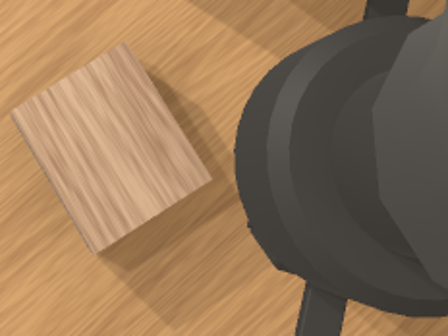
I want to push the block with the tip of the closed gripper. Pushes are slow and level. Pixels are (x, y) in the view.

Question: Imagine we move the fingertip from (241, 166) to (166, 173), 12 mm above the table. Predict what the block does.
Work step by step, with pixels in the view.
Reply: In the view, it goes mostly left.
The center of mass is at (107, 146).
The push's line passes below the center of mass.
Pushing left, below the center of mass, turns it clockwise.
Answer: It slides, and turns clockwise by about 15° (seen from above).
